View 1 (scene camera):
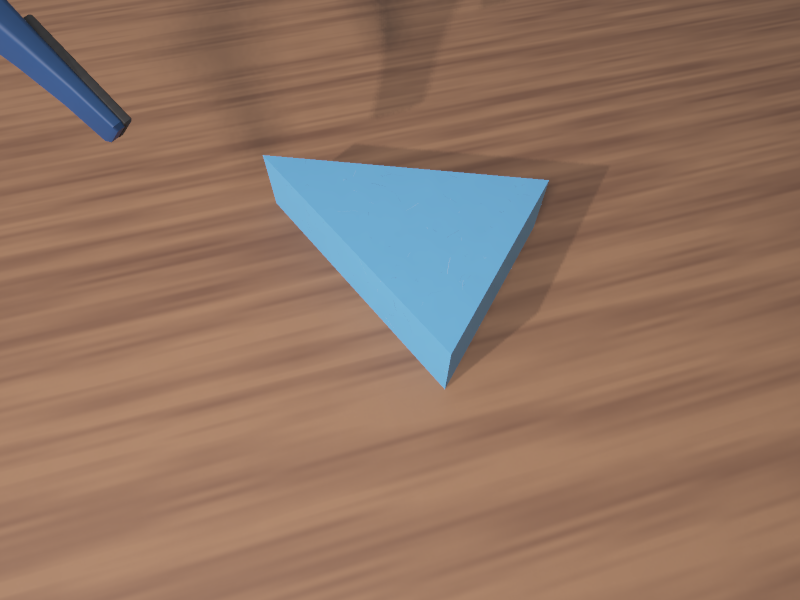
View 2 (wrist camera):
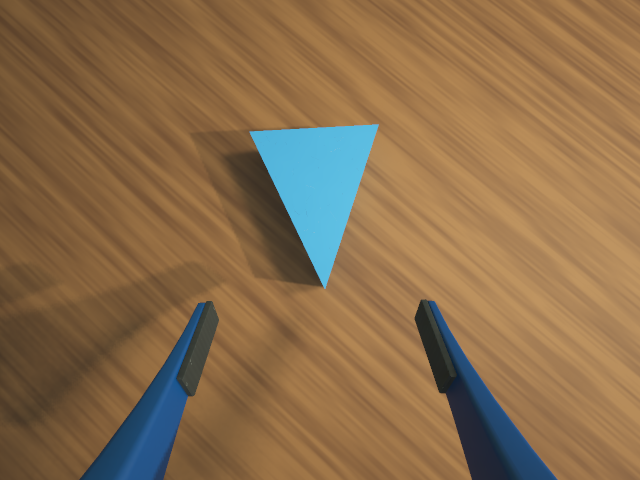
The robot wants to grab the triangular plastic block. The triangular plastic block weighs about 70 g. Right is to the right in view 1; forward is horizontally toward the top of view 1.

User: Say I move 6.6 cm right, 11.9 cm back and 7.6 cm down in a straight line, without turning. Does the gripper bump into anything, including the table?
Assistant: Yes.
